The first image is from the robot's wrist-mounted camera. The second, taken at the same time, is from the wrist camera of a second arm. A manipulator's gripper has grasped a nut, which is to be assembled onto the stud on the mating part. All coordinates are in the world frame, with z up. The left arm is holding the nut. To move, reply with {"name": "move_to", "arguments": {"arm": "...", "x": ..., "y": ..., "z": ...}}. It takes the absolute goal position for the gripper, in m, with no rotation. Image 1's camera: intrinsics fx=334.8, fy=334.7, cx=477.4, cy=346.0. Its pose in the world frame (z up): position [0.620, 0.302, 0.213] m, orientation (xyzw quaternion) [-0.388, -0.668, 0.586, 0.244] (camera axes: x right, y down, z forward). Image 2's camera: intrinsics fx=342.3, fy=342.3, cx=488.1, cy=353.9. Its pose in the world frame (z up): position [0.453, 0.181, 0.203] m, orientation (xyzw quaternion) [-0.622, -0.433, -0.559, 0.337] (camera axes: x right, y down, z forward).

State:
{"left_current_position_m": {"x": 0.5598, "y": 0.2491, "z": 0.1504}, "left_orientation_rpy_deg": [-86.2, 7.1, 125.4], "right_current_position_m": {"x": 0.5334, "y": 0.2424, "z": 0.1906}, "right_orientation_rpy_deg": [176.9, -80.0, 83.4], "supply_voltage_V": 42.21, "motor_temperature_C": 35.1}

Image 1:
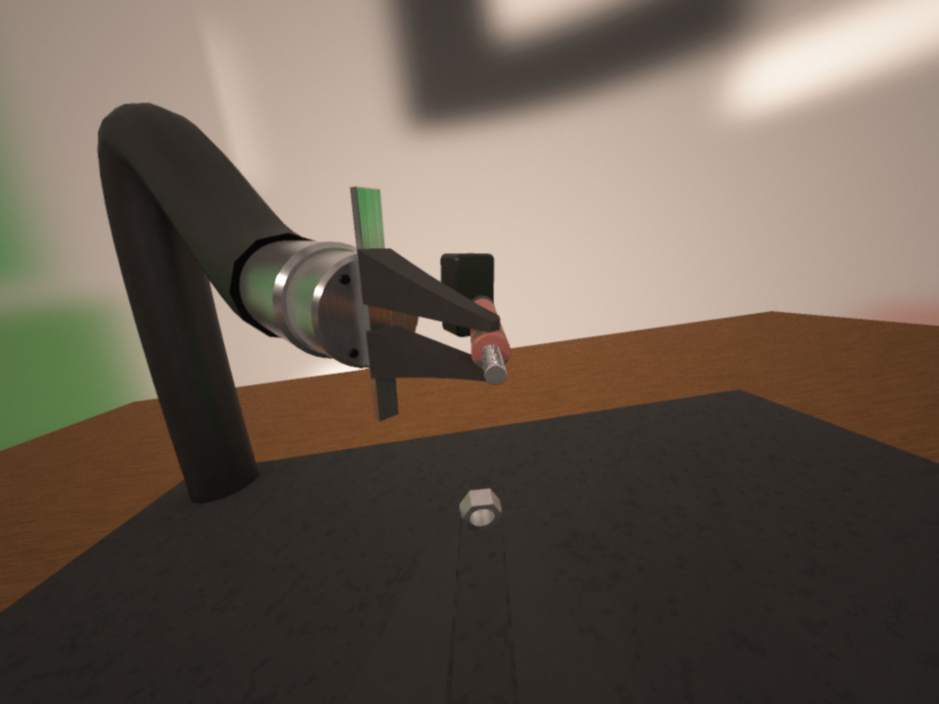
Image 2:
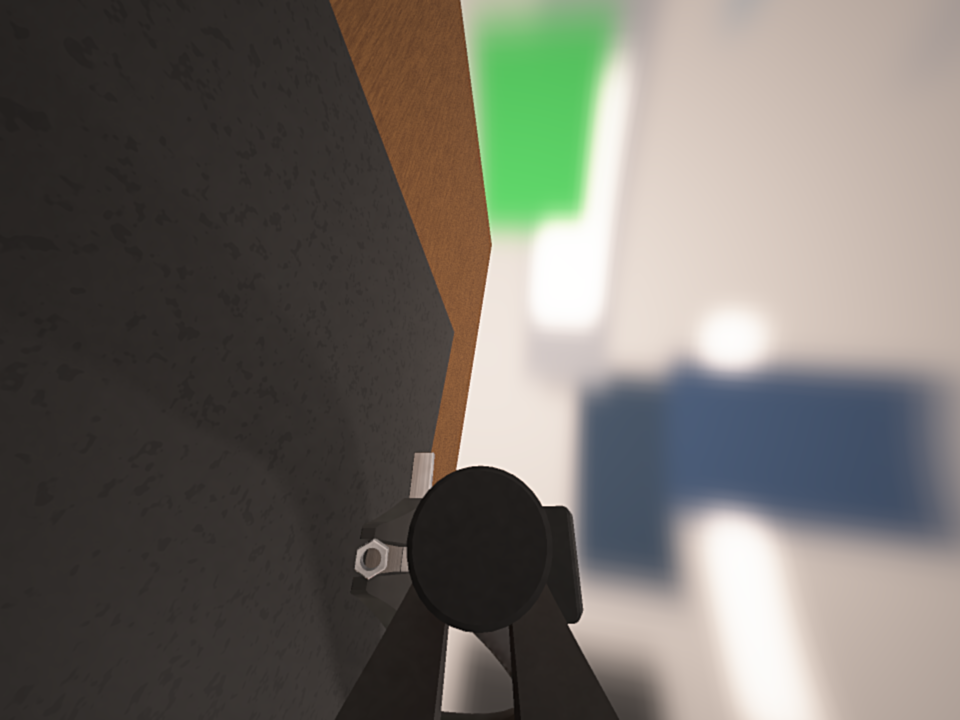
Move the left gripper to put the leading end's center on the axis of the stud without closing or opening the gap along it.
{"name": "move_to", "arguments": {"arm": "left", "x": 0.5578, "y": 0.2586, "z": 0.1843}}

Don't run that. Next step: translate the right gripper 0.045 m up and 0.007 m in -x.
{"name": "move_to", "arguments": {"arm": "right", "x": 0.5264, "y": 0.2424, "z": 0.2356}}

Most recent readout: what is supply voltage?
42.21 V
